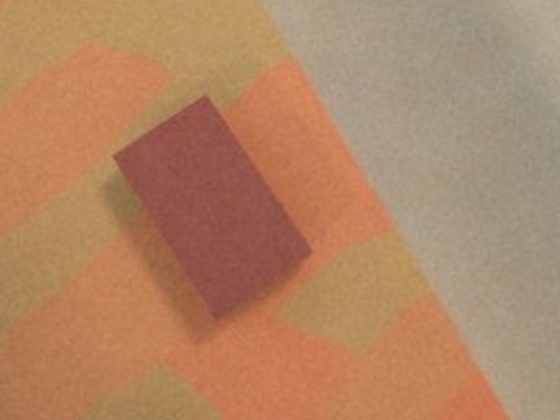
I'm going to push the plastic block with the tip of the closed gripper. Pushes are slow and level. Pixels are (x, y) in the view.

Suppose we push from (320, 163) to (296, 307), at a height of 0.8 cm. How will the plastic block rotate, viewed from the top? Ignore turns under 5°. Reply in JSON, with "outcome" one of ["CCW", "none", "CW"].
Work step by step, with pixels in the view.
In the view, it goes mostly down.
The center of mass is at (213, 205).
The push's line passes right of the center of mass.
Pushing down, right of the center of mass, turns it clockwise.
Answer: {"outcome": "CW"}
